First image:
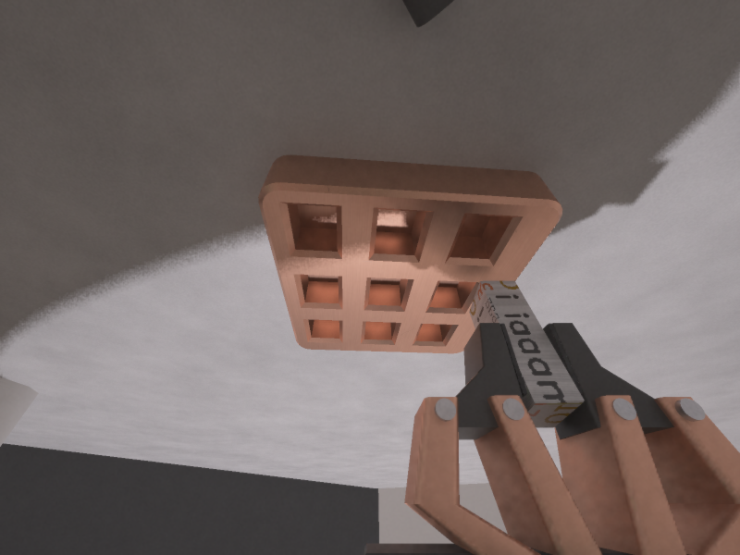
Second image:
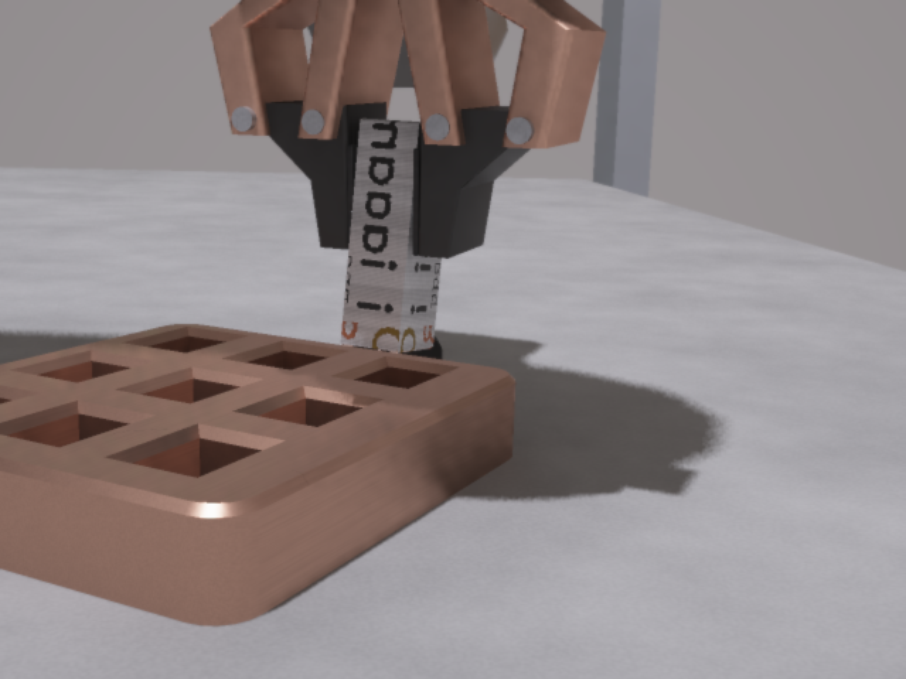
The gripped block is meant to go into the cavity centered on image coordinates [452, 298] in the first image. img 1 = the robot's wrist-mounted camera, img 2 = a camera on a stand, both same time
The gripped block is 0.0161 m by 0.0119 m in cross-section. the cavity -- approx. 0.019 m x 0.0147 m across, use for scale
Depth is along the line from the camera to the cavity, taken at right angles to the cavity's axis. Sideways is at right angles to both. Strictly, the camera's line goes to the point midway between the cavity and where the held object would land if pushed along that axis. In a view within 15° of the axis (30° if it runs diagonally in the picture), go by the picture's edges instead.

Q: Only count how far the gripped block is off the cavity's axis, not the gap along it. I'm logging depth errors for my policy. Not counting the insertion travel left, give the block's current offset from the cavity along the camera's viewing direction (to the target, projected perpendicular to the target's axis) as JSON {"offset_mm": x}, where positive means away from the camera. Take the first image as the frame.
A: {"offset_mm": -9}

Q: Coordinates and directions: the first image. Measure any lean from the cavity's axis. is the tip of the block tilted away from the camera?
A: yes

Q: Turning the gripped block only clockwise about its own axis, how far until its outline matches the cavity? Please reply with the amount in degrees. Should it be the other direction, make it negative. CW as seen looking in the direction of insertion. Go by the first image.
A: 4

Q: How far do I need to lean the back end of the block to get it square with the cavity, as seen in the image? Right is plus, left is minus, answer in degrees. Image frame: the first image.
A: -4°
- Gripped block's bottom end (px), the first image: (490, 296)
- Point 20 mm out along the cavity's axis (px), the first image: (462, 341)
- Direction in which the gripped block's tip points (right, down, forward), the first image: [-0.02, -0.68, 0.74]
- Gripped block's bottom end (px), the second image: (387, 346)
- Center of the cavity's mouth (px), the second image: (310, 405)
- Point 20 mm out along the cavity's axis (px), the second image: (310, 298)
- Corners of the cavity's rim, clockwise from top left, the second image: (246, 410), (305, 388), (370, 399), (314, 423)
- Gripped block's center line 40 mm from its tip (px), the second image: (407, 135)
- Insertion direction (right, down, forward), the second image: [-0.03, 0.98, 0.21]
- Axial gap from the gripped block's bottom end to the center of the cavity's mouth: 9 mm
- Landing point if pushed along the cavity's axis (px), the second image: (386, 394)
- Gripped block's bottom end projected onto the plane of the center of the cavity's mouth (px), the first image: (483, 276)
